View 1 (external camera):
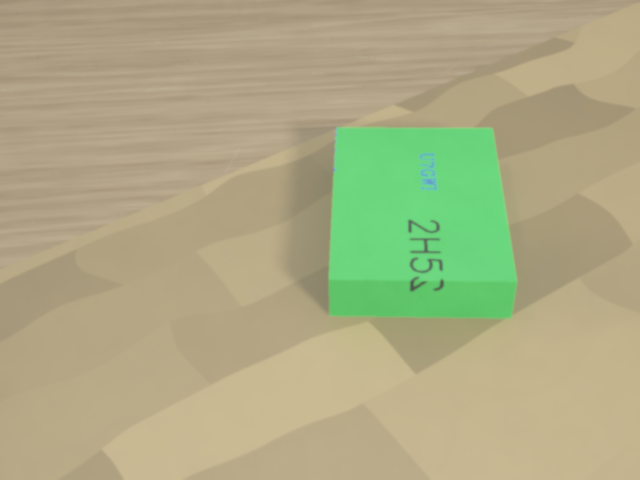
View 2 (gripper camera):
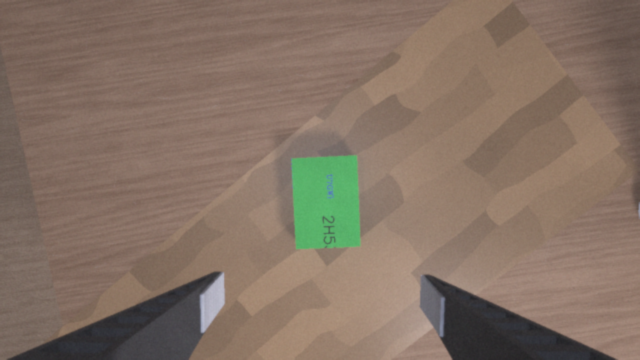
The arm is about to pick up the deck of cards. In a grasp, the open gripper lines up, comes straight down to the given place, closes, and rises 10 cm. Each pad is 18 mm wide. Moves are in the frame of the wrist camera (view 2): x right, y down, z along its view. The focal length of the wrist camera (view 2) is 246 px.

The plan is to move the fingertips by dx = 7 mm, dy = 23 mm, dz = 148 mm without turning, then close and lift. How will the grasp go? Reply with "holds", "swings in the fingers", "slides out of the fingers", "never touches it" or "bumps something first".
slides out of the fingers

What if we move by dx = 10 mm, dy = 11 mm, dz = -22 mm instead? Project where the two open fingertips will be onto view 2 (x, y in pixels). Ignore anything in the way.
[228, 333] and [463, 337]

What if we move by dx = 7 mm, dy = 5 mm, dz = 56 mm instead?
[262, 261] and [399, 263]
